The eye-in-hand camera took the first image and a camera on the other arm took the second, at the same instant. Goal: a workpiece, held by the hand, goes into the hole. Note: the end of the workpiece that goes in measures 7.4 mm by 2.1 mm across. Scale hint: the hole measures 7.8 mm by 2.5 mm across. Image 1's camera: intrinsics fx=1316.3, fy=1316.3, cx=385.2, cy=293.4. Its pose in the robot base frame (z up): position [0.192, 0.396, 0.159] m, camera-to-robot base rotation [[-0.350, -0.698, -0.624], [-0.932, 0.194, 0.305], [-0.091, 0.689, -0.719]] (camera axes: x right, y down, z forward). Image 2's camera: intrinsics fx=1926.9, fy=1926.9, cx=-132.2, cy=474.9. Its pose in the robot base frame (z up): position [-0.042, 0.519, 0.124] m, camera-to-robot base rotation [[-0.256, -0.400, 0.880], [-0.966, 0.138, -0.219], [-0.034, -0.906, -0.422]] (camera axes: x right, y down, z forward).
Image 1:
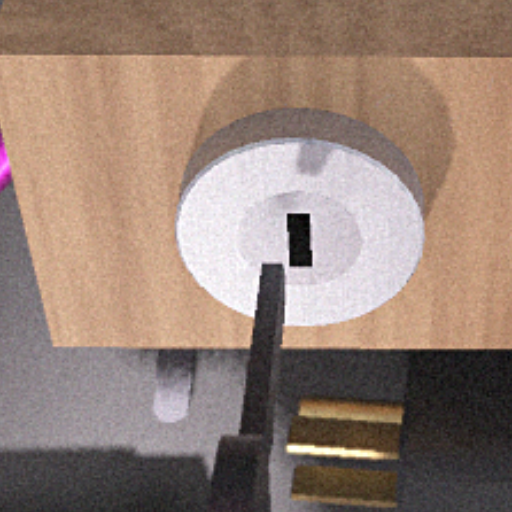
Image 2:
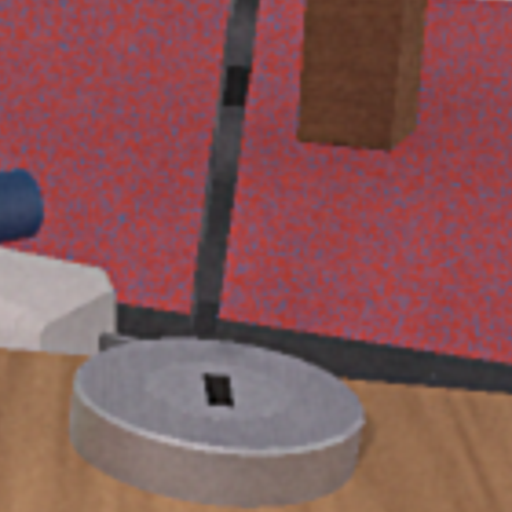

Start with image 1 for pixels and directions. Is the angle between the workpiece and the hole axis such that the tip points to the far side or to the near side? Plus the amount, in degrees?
12° to the far side
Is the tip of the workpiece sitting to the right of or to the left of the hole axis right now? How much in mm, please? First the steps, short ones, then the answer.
Tip at (275, 279), hole at (299, 240)
Gap along the axis ≈ 5.8 mm
Pushed straight in, it lands at (278, 242)
Its miss has a component of 20.9 px left
Scale that way ≈ 9.34 px/mm
Offset = 20.9 / 9.34 = 2.2 mm
Final answer: 2.2 mm left
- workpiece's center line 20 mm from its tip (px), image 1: (262, 392)
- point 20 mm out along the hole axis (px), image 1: (289, 378)
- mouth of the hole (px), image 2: (218, 390)
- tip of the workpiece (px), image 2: (202, 330)
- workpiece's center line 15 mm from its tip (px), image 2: (223, 166)
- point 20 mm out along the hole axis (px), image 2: (248, 182)
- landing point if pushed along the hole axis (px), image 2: (193, 389)
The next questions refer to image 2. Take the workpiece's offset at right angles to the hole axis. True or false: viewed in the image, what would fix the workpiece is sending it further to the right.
True
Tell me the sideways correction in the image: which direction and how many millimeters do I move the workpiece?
Right, 2.2 mm
